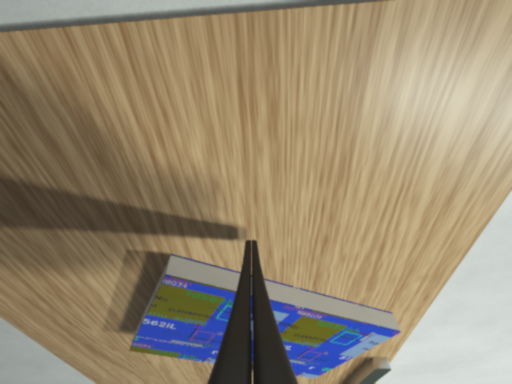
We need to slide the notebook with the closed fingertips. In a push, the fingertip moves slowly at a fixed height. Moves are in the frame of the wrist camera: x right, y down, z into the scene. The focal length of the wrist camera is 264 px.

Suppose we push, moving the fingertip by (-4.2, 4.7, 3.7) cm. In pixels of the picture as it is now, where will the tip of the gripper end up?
(176, 316)

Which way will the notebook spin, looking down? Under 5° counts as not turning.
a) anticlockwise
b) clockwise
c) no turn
a

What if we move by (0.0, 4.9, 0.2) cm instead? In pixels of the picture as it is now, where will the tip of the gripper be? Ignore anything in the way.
(251, 362)
